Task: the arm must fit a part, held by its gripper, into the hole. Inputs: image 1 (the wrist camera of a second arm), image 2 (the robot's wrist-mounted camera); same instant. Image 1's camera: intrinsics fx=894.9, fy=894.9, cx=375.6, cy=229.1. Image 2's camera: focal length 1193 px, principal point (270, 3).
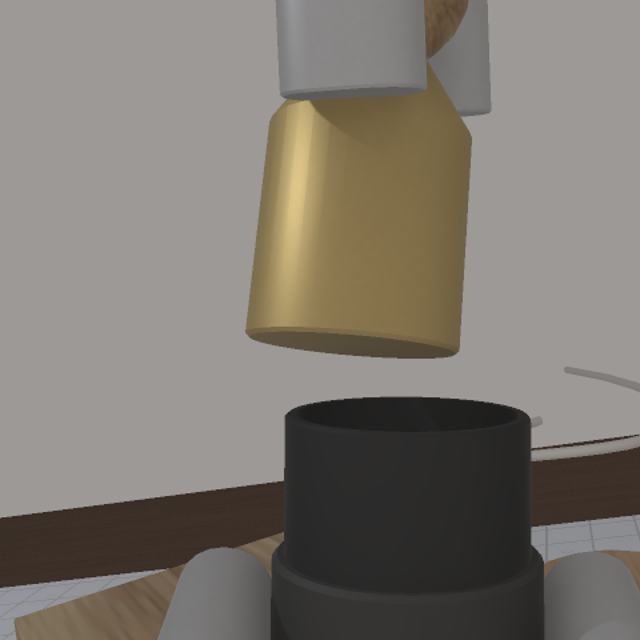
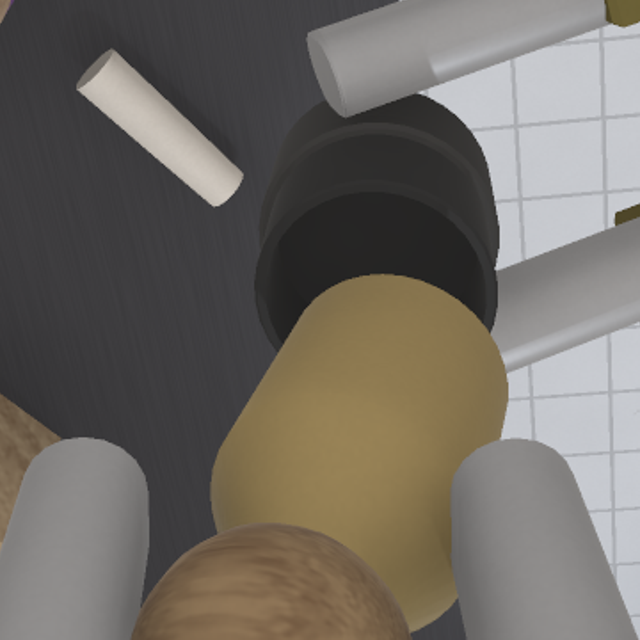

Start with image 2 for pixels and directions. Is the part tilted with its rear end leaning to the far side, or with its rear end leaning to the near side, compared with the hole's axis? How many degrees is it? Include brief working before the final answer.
If it were straight, the part would be seen about 31° from end-on
It's seen about 31° from end-on
Its rear end leans 31 - 31 = 0°
So: 0°

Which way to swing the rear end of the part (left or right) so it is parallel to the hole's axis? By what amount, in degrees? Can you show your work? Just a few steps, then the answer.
Leading end at (395, 377)
30 mm back along its center line: (334, 527)
If it were straight, that would be at (393, 540)
The difference has a component of 59.0 px left
At about 10.19 px/mm, that's 59.0 / 10.19 = 5.8 mm
Its rear end leans asin(5.8 / 30) = 11° that way, so its leading end points right
So: right, 11°

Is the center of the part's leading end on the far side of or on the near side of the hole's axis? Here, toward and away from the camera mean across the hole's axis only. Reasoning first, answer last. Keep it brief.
Image 2: leading end at (395, 377), hole at (374, 295)
Image 1: leading end at (352, 346), hole at (407, 412)
Let g be the gap along the axis, d the offset away from image 2's camera, and s the offset to the right in image 2
s ≈ 3.0 mm
In image 2 it looks 9.6 mm out along the axis: 0.46 g + 0.89 d - 0.02 s = 9.6
In image 1 it looks 8.3 mm out along the axis: 0.99 g + 0.04 d - 0.14 s = 8.3
Solving: g = 8.5 mm, d = 6.4 mm
So: far side
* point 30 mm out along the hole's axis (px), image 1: (407, 179)
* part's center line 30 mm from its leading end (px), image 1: (371, 125)
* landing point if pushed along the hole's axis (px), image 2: (396, 342)
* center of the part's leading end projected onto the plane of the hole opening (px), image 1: (351, 413)

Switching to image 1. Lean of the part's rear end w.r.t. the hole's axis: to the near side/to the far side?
far side

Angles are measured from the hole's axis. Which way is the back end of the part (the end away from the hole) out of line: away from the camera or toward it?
Away from the camera
